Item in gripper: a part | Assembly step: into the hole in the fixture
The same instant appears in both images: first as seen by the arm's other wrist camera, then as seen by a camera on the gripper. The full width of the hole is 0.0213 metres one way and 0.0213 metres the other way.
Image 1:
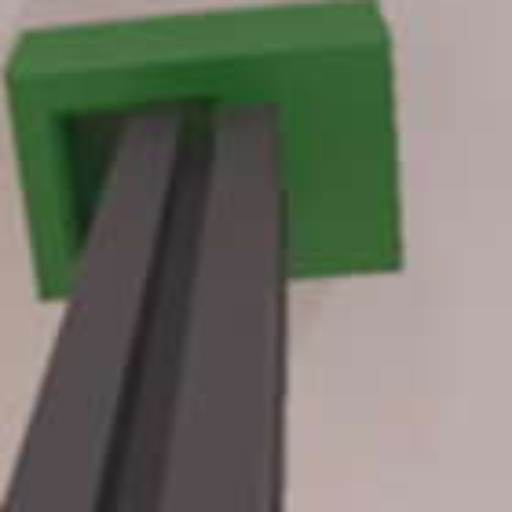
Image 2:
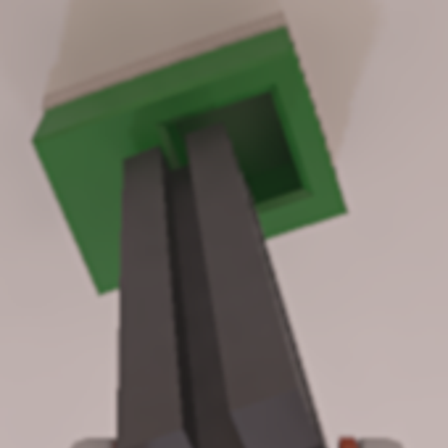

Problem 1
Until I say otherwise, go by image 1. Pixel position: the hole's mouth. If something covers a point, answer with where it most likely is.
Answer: [144, 184]
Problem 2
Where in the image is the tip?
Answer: [211, 177]
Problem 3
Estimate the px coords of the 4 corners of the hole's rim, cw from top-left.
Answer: [58, 119], [212, 104], [227, 247], [78, 260]
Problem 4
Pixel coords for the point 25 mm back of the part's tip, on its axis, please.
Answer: [200, 247]
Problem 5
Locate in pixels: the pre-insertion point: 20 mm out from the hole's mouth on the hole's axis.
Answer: [137, 237]
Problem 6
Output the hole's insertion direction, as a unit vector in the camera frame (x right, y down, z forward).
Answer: [0.04, -0.49, 0.87]
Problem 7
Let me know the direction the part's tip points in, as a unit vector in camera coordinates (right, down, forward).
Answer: [0.09, -0.50, 0.86]
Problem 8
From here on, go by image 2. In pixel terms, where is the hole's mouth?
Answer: [235, 160]
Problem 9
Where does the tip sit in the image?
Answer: [191, 186]
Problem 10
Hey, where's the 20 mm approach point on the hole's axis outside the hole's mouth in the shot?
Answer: [239, 195]
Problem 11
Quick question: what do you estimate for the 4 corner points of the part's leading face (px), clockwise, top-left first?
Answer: [122, 158], [222, 121], [257, 214], [161, 249]
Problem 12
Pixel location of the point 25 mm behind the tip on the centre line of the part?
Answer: [198, 233]
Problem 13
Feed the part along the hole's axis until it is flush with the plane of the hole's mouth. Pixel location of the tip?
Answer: [191, 181]
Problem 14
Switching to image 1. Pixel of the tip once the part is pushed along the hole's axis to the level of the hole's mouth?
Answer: [211, 170]
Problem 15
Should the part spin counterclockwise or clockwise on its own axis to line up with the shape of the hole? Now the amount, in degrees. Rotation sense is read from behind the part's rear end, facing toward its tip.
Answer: 1° clockwise
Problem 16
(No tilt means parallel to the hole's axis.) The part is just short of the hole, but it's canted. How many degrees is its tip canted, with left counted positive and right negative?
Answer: -3°
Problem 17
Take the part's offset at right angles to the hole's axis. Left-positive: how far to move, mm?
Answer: 9.1 mm
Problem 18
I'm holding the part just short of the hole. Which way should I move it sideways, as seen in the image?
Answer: Left.
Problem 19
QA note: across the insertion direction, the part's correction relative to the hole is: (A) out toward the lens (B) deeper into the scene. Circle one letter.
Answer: B
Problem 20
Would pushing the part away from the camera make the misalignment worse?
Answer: No
